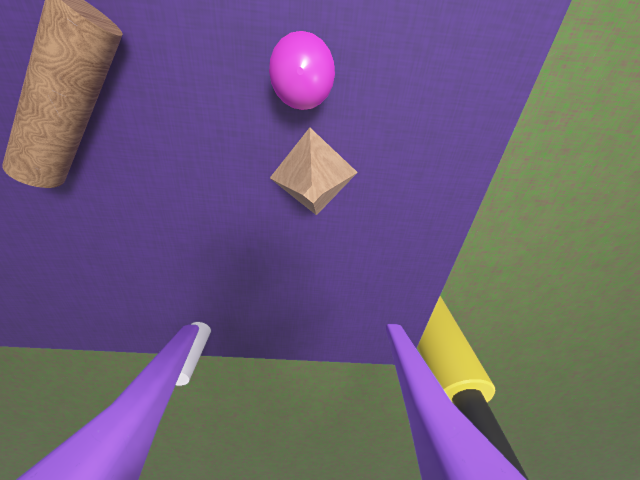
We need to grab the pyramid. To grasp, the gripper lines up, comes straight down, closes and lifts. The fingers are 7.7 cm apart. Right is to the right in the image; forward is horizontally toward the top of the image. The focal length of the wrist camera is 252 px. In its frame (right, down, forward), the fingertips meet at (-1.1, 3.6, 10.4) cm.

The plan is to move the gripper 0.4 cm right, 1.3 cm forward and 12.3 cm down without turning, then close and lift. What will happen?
It slips out as the fingers close.

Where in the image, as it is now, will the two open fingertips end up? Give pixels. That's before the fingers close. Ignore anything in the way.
(261, 192) and (356, 193)

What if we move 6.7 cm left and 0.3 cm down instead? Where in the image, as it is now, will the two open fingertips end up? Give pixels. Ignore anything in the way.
(41, 323) and (226, 322)

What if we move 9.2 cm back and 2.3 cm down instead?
(246, 392) and (359, 391)

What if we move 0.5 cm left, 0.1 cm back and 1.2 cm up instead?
(172, 356) and (379, 355)

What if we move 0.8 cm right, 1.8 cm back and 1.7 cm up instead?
(214, 395) and (411, 394)

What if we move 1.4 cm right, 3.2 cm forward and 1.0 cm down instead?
(226, 248) and (427, 248)

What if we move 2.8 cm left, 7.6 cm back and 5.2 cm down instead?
(214, 340) and (318, 340)

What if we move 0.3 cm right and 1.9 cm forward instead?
(193, 292) and (400, 291)

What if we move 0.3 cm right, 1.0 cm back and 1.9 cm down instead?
(224, 310) and (380, 309)
